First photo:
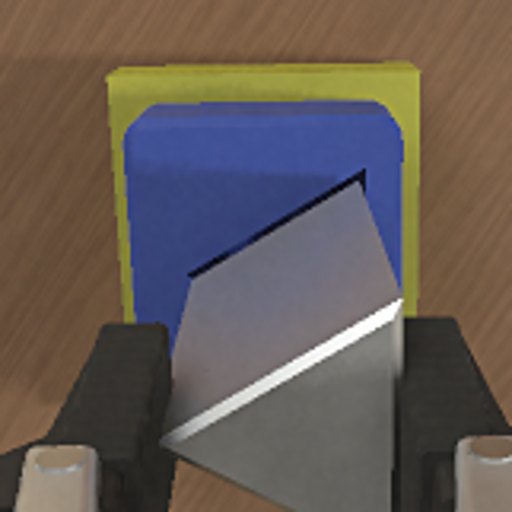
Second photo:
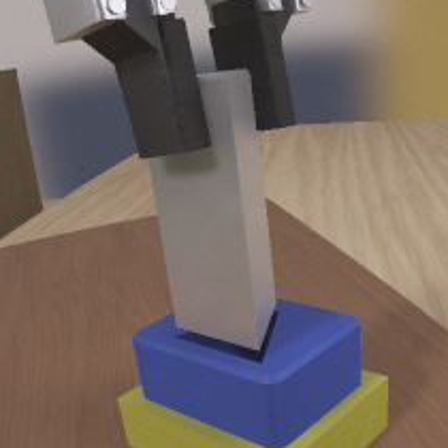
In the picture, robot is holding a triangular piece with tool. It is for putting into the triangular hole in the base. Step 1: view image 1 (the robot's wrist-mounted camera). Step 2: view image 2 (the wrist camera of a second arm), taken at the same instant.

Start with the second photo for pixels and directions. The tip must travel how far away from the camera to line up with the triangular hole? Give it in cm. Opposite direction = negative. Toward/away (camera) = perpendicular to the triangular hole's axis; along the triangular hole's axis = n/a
-0.03

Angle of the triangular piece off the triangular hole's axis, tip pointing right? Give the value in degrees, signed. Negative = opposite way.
0.4
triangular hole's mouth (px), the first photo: (305, 272)
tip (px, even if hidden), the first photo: (303, 275)
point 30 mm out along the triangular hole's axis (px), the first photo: (308, 323)
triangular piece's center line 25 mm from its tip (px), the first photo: (307, 317)
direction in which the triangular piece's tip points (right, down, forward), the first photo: [-0.04, -0.33, 0.94]
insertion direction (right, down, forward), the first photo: [-0.03, -0.33, 0.94]
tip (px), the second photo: (237, 329)
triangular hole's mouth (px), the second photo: (237, 335)
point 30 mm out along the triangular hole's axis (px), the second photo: (225, 239)
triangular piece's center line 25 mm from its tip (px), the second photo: (227, 249)
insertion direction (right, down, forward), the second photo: [0.11, 0.87, 0.49]
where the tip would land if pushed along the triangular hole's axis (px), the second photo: (238, 334)
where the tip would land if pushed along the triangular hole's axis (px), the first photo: (303, 273)

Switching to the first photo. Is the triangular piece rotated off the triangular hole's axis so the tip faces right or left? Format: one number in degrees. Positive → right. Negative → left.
-0.5

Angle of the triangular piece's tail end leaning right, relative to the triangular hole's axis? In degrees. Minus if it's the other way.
0.5
